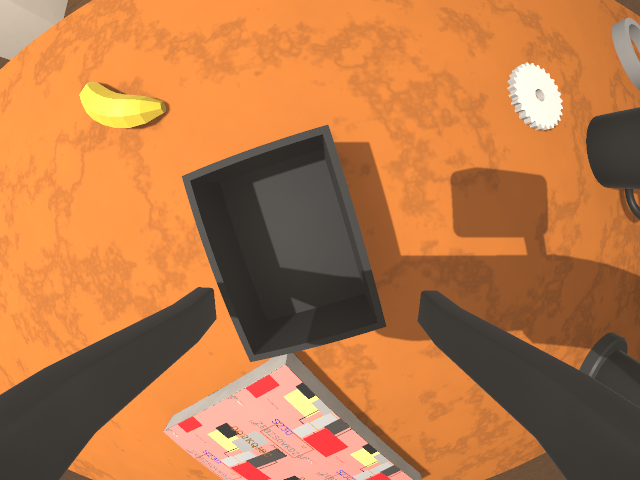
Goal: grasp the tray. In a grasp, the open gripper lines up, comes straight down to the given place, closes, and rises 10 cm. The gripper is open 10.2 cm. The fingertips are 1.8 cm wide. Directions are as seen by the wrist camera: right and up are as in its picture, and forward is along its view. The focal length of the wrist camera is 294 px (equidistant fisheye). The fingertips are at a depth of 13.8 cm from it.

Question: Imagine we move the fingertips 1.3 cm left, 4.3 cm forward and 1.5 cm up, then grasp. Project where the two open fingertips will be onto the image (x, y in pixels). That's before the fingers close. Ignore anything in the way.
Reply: (219, 266) and (378, 269)

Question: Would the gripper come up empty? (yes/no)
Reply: no

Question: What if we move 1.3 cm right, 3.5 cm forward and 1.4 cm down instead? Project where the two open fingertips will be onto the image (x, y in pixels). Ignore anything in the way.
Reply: (255, 315) and (419, 315)

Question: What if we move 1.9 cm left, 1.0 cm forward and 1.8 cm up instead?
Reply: (188, 265) and (378, 270)

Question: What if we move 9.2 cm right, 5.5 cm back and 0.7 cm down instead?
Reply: (442, 361) and (616, 325)

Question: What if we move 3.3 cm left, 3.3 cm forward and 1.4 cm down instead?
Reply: (186, 312) and (347, 319)

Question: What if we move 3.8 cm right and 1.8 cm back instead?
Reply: (285, 317) and (501, 309)

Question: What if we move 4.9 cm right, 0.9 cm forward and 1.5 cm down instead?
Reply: (313, 331) and (488, 323)

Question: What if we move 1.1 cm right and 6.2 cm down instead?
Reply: (244, 412) and (427, 410)

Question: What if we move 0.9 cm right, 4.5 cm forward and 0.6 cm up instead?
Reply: (252, 280) and (410, 282)
